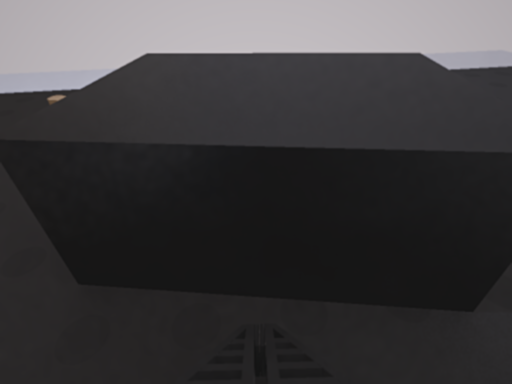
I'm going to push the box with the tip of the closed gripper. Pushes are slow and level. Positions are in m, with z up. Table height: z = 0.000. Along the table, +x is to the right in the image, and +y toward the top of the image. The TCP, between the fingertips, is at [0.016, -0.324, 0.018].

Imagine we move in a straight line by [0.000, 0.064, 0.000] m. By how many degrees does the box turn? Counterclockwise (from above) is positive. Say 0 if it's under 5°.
0

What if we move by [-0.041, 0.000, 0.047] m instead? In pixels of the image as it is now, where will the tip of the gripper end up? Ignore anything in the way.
[133, 267]

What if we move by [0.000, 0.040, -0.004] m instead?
[258, 266]
